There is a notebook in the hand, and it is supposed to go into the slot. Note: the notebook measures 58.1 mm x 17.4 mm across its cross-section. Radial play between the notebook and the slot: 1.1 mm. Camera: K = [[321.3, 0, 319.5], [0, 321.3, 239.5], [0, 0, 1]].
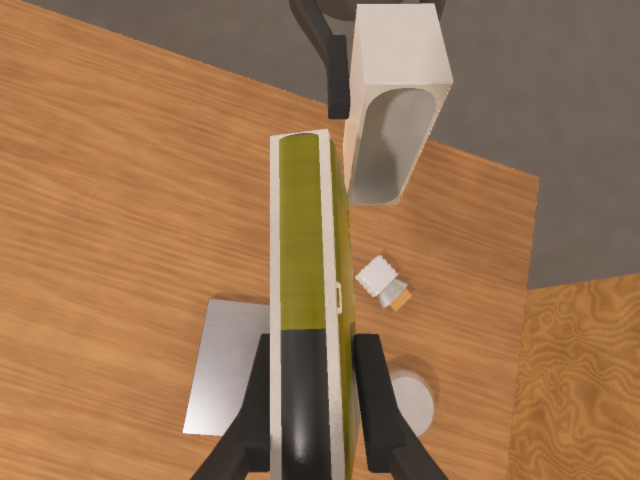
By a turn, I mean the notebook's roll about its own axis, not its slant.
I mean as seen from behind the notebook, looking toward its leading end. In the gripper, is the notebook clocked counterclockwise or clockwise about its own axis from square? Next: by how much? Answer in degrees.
10° counterclockwise
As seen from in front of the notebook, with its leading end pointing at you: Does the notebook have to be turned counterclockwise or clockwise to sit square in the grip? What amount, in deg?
10° counterclockwise
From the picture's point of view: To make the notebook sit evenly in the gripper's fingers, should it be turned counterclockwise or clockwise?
Clockwise
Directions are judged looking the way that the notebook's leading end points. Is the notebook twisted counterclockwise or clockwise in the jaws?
Counterclockwise
